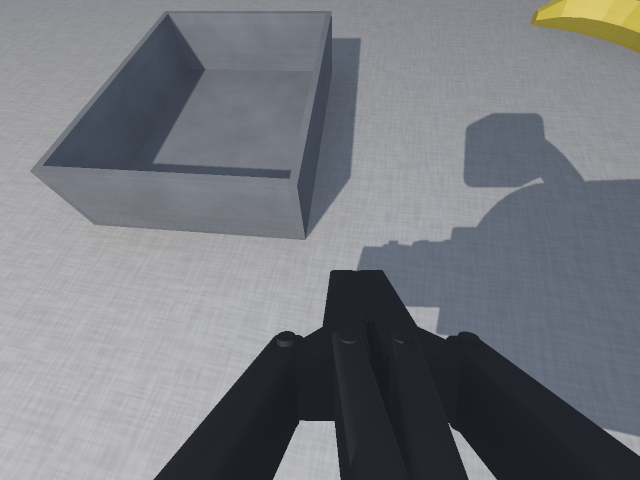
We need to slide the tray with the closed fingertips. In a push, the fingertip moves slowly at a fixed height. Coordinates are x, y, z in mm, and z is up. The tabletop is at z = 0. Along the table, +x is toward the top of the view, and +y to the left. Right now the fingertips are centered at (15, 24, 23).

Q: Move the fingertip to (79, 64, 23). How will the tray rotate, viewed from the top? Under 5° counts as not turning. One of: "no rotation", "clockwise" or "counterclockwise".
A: no rotation

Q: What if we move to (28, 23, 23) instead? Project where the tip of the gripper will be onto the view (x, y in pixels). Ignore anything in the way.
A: (357, 262)

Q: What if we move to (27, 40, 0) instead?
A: (322, 285)

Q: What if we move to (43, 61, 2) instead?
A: (281, 257)

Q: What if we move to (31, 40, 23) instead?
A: (320, 257)

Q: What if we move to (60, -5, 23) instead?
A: (408, 204)
